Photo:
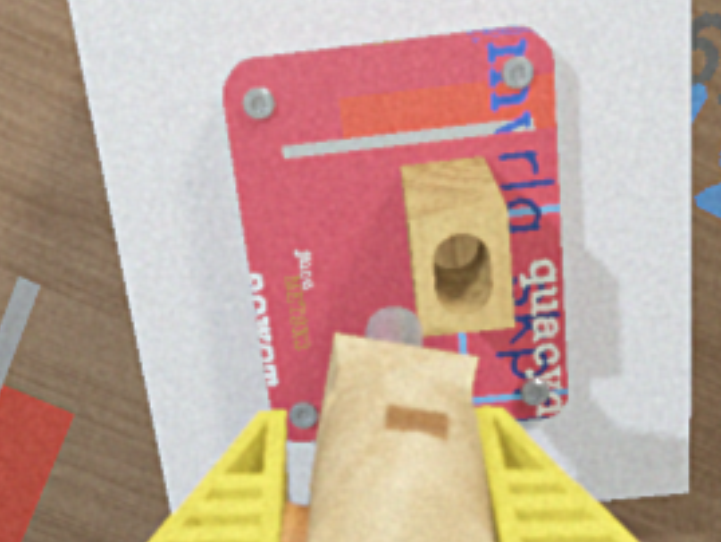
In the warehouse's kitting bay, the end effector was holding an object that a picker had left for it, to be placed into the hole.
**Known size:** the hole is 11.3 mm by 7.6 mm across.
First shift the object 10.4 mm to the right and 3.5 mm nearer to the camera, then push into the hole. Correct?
No. Tilt the object's tail end 3.1° to the right and 5.0° nearer to the camera, pivoting on its leading end. Roll it 15.9° anticlockwise, as seen from its tail end. Then make that move, and slide it straight in.
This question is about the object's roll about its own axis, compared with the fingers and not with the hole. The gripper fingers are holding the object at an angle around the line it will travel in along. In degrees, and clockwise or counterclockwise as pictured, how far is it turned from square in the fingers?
9.8 degrees, clockwise
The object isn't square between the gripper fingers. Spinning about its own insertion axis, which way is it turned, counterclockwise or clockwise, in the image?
clockwise
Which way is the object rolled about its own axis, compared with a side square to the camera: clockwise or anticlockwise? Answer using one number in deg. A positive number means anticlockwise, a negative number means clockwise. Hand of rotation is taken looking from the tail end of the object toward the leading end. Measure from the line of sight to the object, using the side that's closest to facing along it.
-9.2
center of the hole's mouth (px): (462, 274)
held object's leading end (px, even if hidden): (391, 342)
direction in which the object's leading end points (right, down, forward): [0.06, -0.48, 0.88]
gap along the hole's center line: 10.7 mm
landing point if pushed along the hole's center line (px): (389, 312)
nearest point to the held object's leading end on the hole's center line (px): (470, 302)
